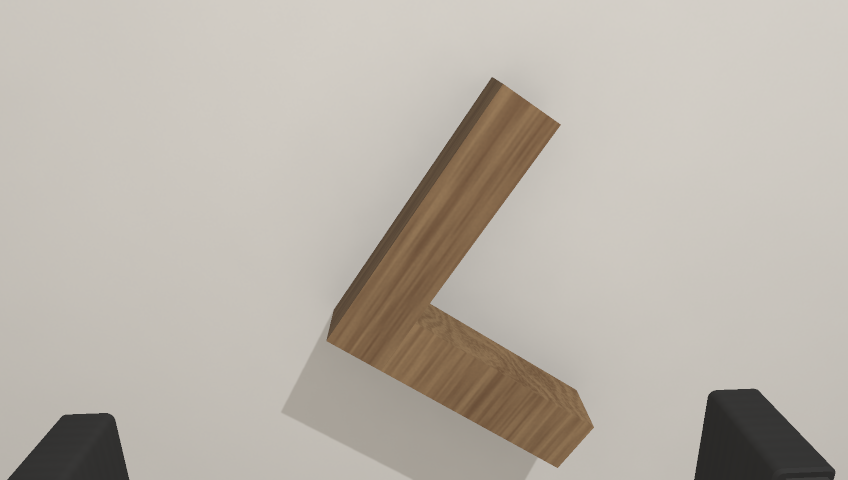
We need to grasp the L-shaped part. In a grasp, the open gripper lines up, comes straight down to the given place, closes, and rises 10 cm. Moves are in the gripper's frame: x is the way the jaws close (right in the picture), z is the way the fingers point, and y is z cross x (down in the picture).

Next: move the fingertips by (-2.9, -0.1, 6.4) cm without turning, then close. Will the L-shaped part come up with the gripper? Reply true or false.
true

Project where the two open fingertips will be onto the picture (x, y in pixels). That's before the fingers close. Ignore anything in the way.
(120, 310) and (498, 297)

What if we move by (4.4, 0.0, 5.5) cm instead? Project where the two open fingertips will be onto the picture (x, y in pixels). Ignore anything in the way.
(373, 319) and (763, 305)

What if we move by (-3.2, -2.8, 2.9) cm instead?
(11, 269) and (512, 253)
